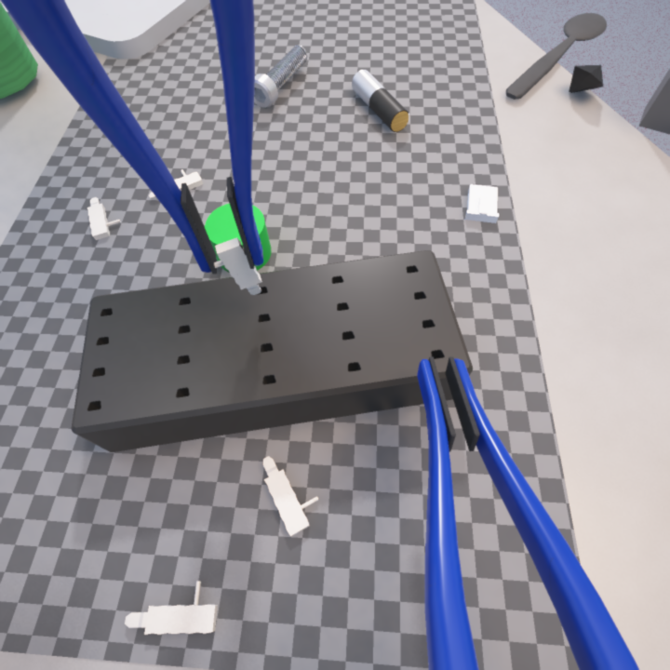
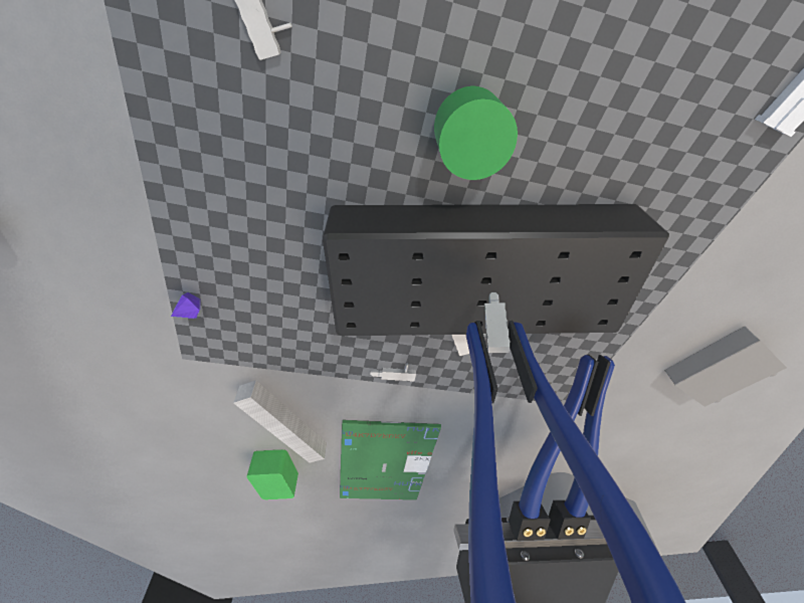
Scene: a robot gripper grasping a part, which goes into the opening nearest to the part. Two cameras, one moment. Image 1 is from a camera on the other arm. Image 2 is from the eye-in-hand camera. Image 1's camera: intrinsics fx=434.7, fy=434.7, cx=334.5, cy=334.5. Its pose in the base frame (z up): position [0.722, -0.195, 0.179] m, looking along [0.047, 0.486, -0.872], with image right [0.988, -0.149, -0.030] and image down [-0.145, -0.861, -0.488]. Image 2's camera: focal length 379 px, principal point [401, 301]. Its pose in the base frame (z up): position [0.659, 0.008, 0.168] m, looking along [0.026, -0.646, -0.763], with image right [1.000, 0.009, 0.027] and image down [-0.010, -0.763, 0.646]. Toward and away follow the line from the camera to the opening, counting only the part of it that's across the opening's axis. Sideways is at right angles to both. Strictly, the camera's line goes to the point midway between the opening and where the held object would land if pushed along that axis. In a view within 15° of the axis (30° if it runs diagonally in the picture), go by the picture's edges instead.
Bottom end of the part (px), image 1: [256, 292]
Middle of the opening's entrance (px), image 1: [264, 317]
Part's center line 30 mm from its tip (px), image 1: [228, 247]
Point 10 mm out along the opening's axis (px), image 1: [259, 304]
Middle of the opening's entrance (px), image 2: [486, 280]
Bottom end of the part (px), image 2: [493, 293]
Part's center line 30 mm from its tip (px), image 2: [498, 348]
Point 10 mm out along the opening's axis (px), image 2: [491, 294]
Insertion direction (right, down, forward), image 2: [-0.03, -0.65, 0.76]
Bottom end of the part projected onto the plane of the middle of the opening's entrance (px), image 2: [487, 275]
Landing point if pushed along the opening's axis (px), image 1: [263, 311]

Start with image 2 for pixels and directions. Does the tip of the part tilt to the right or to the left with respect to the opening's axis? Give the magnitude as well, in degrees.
Right, 9 degrees

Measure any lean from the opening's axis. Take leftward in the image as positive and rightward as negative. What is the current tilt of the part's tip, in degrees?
-9°

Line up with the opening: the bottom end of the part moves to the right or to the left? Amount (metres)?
Left, 0.001 m

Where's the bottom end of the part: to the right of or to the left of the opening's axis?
Right

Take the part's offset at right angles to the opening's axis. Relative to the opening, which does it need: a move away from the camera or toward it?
away

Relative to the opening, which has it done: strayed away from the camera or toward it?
toward

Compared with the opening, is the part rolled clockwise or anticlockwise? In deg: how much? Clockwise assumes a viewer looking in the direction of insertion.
Anticlockwise, 9 degrees

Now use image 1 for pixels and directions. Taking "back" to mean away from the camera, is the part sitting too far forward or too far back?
too far back

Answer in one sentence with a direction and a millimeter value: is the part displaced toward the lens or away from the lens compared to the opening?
It is displaced 3 mm away from the lens.
